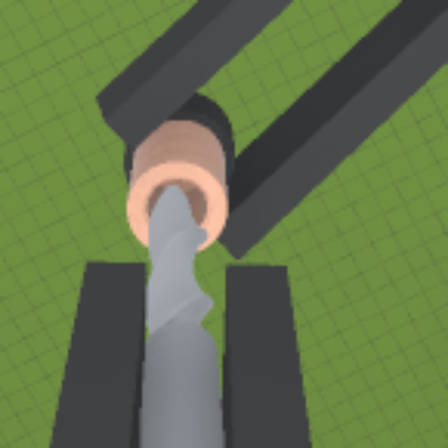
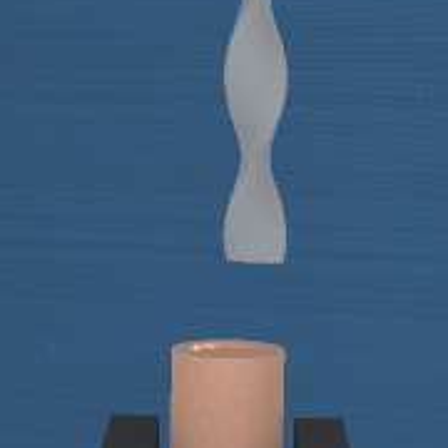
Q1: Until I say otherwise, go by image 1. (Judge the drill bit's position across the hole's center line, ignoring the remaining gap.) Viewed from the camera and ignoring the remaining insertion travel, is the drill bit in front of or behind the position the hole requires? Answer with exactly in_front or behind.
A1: in_front
